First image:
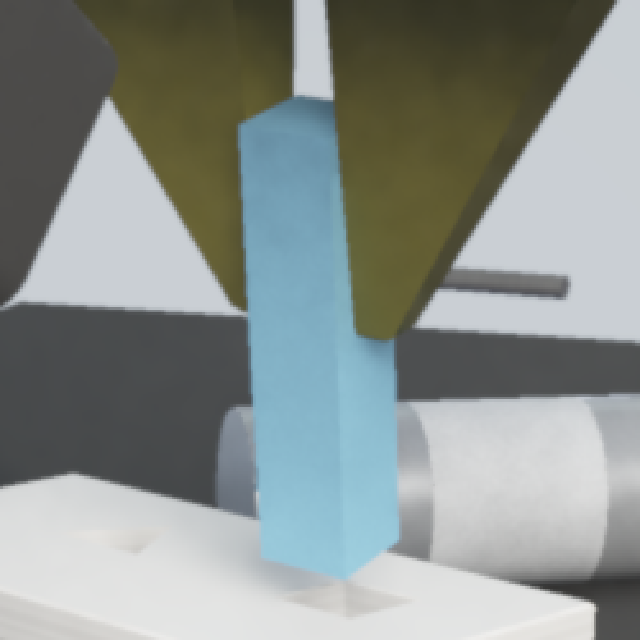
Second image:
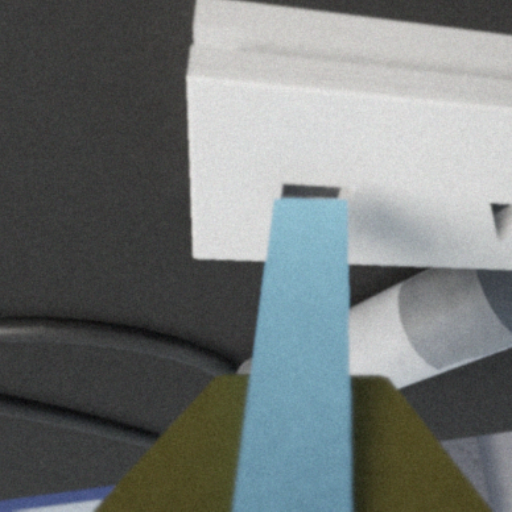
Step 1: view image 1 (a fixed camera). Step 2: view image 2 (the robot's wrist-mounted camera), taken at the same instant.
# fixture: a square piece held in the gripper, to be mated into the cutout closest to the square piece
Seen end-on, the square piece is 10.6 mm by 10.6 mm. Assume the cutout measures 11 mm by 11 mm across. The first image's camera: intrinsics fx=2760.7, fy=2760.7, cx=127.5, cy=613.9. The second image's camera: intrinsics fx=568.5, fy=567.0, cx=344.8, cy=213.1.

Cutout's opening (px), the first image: (347, 598)
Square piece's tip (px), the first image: (330, 548)
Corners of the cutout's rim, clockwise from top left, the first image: (276, 597), (344, 579), (419, 599), (350, 617)
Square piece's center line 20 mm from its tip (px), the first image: (323, 376)
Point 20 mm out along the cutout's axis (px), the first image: (352, 418)
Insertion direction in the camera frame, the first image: [0.00, 0.96, 0.27]
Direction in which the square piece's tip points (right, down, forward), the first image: [0.07, 0.88, 0.47]
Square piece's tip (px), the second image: (311, 225)
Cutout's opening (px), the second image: (313, 206)
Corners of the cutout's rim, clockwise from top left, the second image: (283, 184), (353, 188), (340, 226), (276, 223)
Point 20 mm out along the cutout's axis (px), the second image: (319, 320)
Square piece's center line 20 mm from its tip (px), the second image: (305, 337)
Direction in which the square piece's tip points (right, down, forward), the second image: [-0.01, -0.68, 0.73]
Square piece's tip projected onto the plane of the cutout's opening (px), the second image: (310, 190)
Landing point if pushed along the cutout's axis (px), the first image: (329, 607)
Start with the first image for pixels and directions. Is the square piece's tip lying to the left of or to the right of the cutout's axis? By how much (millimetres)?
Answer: 2.0 mm left
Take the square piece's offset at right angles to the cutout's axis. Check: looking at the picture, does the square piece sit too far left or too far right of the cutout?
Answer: Too far left
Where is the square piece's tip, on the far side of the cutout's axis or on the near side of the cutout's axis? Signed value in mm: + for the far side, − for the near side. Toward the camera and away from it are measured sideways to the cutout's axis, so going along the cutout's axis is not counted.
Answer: -3.9
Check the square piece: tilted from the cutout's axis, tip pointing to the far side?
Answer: Yes
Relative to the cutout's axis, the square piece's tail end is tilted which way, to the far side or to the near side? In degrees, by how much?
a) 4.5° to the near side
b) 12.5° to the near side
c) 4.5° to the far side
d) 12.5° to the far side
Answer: b
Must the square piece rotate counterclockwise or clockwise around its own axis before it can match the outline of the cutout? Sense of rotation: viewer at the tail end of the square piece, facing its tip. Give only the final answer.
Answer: Clockwise
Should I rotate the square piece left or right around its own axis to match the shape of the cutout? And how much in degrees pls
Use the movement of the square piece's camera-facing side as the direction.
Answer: 10.1° left
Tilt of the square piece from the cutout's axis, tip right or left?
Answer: Right
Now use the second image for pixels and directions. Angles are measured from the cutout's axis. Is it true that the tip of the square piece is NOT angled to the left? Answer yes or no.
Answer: yes
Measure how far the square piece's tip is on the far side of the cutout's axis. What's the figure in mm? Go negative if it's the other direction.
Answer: -4.4
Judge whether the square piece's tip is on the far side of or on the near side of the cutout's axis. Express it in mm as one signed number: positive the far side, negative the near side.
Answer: -4.4
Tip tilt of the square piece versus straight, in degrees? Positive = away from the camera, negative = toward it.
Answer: +12.3°
